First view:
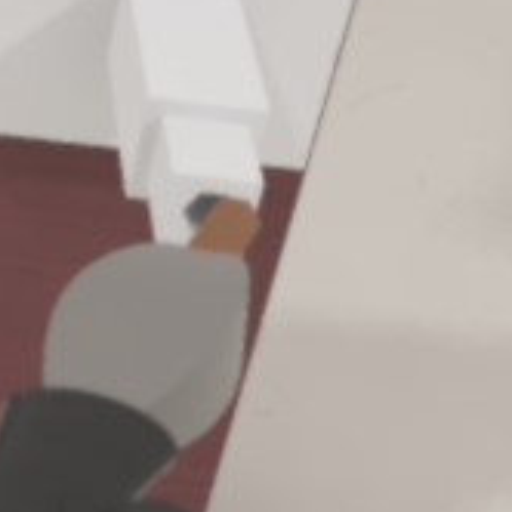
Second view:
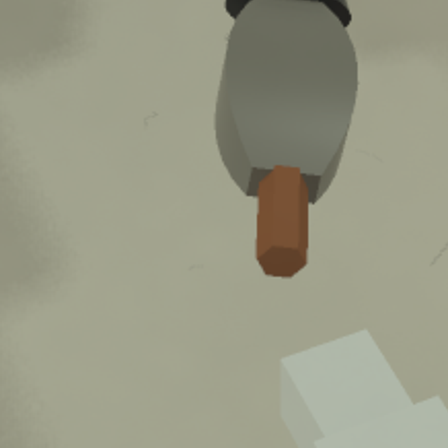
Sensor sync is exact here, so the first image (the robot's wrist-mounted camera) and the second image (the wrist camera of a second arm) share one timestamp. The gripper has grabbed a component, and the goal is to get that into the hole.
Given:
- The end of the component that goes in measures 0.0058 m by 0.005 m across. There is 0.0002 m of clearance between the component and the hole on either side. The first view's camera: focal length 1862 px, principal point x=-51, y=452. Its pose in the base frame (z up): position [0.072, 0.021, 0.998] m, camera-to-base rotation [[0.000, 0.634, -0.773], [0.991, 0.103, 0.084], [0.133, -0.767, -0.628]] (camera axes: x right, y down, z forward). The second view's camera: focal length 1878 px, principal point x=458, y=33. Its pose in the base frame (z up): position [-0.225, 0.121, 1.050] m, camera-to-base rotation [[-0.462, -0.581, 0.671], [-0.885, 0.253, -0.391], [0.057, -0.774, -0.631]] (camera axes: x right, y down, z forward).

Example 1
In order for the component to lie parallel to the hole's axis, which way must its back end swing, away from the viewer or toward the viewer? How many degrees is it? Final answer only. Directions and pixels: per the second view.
toward, 8°

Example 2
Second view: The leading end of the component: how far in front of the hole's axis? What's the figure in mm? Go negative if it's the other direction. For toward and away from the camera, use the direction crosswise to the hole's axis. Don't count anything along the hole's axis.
6

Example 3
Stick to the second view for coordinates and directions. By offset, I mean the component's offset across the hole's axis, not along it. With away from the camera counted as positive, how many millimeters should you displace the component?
6 mm

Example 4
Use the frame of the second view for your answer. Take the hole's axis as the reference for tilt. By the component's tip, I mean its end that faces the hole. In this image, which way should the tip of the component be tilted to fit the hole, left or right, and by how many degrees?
Right, 23 degrees

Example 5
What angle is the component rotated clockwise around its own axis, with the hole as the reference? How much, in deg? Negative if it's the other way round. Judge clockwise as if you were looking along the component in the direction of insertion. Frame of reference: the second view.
-9

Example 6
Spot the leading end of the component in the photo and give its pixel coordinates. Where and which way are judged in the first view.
x=235, y=218

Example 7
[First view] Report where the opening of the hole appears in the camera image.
x=209, y=214

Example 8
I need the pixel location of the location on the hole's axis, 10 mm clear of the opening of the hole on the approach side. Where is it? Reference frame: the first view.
x=219, y=264

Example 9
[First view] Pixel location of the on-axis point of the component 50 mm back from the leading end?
x=58, y=475

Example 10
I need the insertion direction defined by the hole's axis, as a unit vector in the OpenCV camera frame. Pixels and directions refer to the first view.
[0.00, -0.63, 0.77]

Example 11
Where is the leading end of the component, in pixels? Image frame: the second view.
x=281, y=262

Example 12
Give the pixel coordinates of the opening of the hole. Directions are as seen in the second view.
x=323, y=372

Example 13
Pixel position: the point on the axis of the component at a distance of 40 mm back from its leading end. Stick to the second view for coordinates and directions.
x=287, y=26

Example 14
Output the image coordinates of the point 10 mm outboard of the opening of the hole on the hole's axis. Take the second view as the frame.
x=286, y=309

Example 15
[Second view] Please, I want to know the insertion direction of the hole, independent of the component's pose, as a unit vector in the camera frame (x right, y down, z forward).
[0.46, 0.58, -0.67]

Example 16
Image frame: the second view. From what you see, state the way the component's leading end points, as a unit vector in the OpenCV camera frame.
[0.05, 0.65, -0.76]

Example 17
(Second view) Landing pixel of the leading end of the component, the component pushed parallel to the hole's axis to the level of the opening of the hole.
x=323, y=331

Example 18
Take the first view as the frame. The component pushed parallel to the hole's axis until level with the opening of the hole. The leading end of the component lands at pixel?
x=223, y=163

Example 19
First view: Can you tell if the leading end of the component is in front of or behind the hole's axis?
in front

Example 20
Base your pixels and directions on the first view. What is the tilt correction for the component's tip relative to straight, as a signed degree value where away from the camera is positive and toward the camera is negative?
-11°

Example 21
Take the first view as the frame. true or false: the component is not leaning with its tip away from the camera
false
